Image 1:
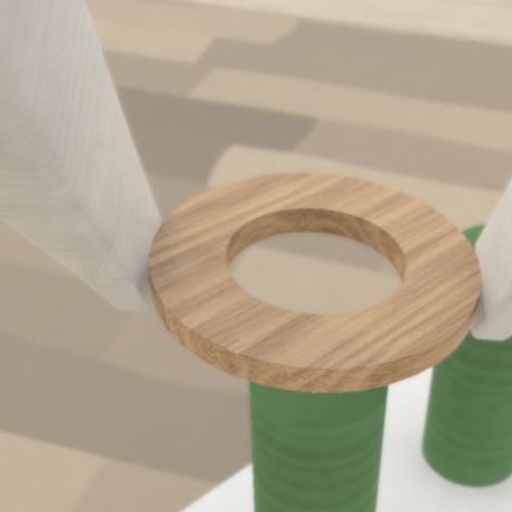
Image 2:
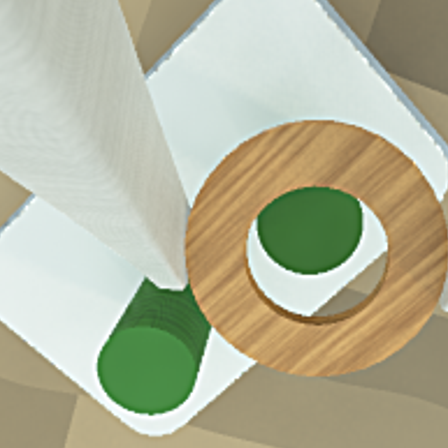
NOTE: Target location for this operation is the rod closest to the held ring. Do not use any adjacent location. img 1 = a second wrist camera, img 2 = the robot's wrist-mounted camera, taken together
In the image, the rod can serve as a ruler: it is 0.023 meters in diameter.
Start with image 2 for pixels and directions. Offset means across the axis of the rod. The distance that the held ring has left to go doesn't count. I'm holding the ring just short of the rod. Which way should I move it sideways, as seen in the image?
Left.
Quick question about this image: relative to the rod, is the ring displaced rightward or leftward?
It's displaced rightward.
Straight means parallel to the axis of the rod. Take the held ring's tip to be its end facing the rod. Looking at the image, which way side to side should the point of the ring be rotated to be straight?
Left
